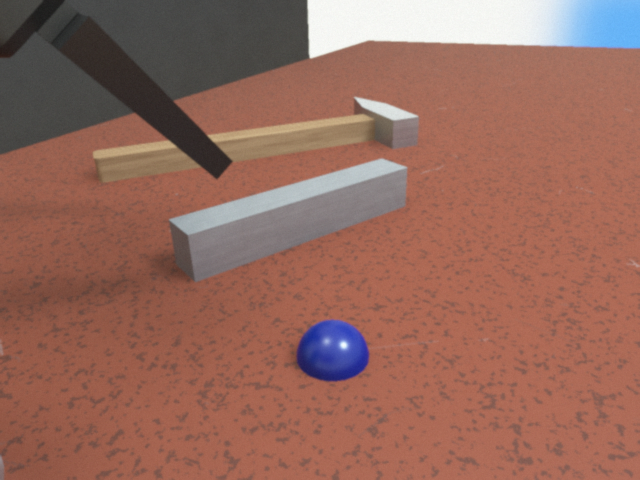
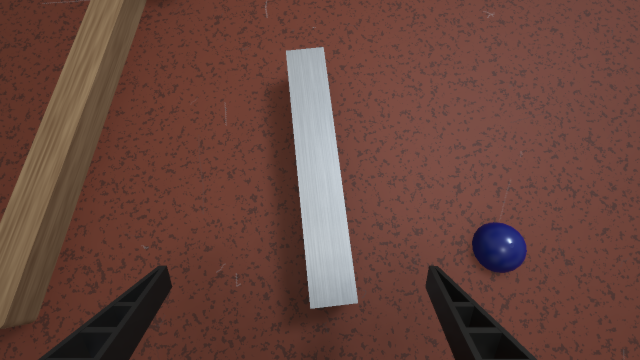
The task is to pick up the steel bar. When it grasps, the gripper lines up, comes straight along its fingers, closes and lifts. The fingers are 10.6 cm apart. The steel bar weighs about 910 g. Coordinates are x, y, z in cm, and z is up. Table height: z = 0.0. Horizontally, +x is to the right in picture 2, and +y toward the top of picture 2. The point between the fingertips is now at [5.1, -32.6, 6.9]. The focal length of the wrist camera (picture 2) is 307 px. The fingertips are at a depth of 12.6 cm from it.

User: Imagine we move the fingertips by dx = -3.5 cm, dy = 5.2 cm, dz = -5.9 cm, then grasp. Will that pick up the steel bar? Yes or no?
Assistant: No

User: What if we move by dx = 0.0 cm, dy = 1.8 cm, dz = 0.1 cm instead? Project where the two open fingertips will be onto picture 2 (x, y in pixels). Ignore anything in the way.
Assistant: [174, 231] and [423, 231]

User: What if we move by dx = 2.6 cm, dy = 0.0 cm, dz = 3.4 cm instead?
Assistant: [202, 279] and [550, 279]
